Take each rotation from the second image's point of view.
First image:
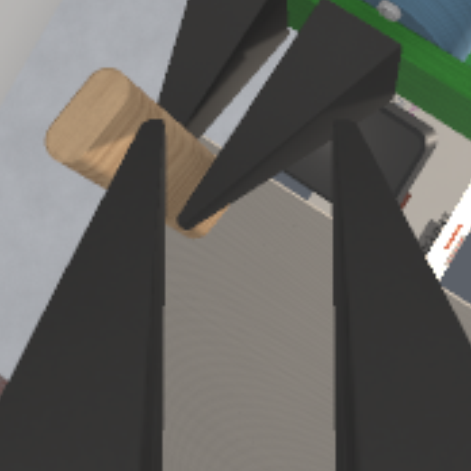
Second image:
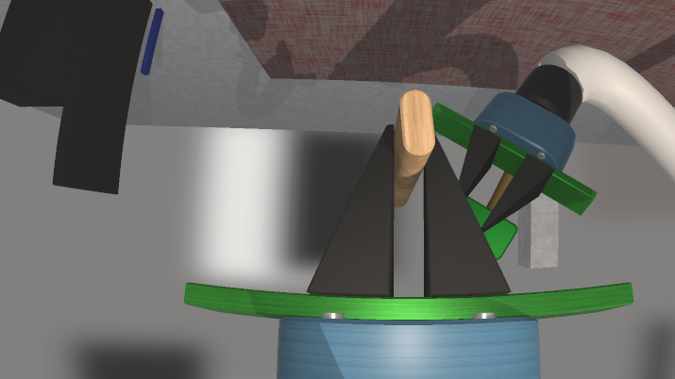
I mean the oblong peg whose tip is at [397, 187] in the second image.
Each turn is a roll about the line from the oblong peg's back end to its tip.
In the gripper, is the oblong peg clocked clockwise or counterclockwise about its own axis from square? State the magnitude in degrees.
5° counterclockwise

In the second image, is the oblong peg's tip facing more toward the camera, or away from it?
Away

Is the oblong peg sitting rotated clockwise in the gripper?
No
